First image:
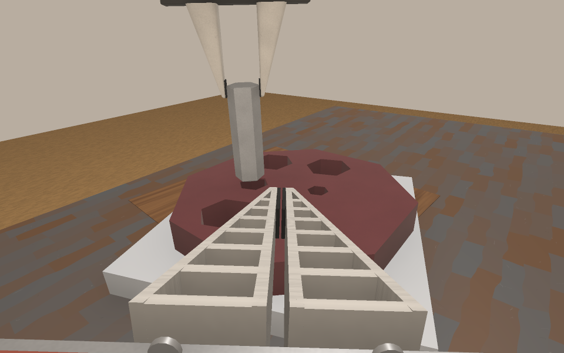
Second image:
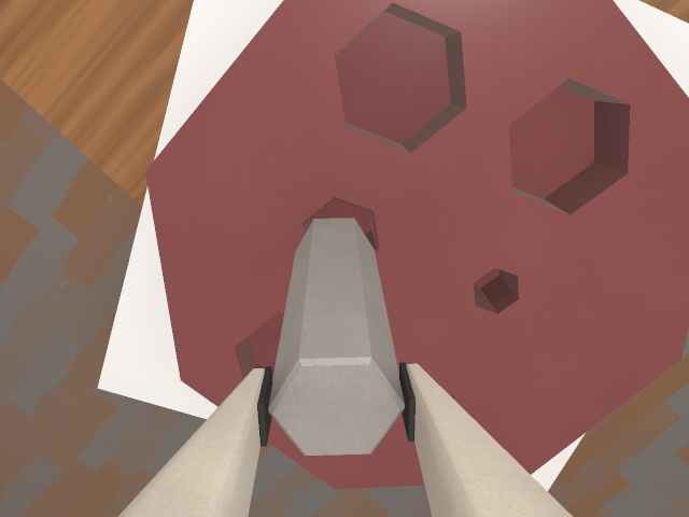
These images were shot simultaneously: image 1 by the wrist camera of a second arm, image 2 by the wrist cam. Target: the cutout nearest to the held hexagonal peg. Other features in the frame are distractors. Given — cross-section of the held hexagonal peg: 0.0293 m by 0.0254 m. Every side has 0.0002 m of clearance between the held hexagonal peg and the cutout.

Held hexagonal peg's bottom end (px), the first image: (250, 176)
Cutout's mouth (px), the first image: (253, 183)
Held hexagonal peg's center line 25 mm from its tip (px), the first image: (248, 153)
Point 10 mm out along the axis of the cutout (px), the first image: (252, 174)
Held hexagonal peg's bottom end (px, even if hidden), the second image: (334, 249)
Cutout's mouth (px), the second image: (341, 236)
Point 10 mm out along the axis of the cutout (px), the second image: (341, 244)
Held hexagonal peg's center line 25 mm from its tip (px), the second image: (335, 278)
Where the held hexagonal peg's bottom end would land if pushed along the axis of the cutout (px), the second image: (334, 241)
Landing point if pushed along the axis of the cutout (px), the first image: (250, 184)
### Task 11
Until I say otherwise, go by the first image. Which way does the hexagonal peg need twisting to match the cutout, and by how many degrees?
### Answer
Clockwise, 22°
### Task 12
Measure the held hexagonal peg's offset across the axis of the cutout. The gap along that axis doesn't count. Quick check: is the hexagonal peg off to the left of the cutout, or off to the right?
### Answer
It's off to the left.
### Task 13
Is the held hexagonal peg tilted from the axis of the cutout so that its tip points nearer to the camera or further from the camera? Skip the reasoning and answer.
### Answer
Further
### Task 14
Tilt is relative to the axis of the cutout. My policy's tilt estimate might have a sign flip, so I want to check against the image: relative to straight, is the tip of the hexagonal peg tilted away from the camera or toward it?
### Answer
The tip is tilted away from the camera.
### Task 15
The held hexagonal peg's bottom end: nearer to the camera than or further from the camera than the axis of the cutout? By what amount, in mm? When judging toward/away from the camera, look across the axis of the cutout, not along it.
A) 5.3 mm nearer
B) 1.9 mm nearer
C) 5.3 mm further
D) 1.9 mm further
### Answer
B
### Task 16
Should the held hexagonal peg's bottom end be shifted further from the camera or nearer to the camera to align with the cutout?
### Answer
Further
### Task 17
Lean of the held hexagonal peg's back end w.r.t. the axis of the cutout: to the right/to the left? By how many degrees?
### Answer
0 degrees
